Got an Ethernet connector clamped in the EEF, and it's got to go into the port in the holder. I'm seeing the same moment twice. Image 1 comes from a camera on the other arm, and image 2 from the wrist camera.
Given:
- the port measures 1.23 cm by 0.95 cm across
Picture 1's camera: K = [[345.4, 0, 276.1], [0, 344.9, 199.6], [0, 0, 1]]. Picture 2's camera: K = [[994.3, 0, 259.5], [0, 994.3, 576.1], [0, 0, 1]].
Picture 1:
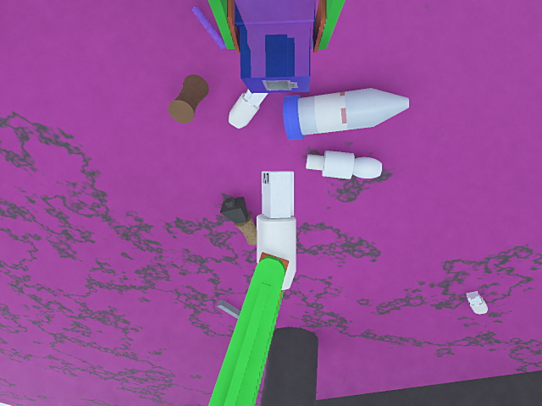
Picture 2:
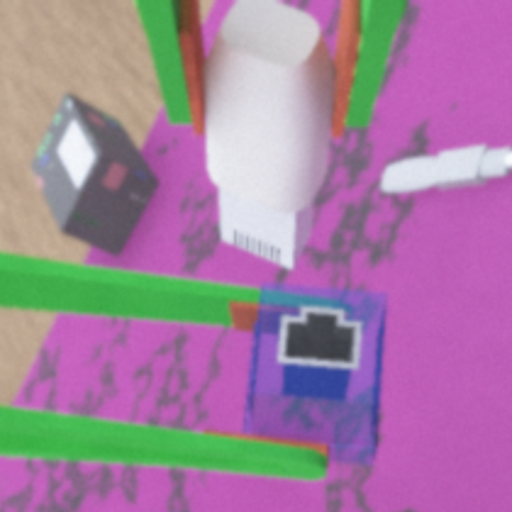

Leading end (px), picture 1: (275, 171)
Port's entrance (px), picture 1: (277, 85)
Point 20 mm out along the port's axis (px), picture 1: (278, 143)
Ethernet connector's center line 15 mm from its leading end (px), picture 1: (275, 216)
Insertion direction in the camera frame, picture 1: [-0.01, -1.00, -0.09]
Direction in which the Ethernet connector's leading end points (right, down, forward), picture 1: [-0.01, -1.00, -0.09]
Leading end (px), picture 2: (266, 237)
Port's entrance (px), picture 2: (319, 342)
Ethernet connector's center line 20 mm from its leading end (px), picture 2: (268, 145)
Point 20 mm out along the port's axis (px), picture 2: (327, 279)
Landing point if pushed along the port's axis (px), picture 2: (264, 338)
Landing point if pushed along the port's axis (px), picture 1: (274, 78)
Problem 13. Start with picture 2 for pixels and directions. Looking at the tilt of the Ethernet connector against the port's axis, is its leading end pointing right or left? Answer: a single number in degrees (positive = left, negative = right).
0
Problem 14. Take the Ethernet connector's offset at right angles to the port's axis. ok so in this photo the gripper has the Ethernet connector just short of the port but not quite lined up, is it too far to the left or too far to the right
too far to the left
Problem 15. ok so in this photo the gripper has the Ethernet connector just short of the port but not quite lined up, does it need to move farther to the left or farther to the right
farther to the right
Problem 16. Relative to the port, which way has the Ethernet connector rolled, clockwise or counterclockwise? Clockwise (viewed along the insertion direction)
Clockwise
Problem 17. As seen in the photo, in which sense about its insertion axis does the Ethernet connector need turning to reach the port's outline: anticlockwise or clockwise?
anticlockwise
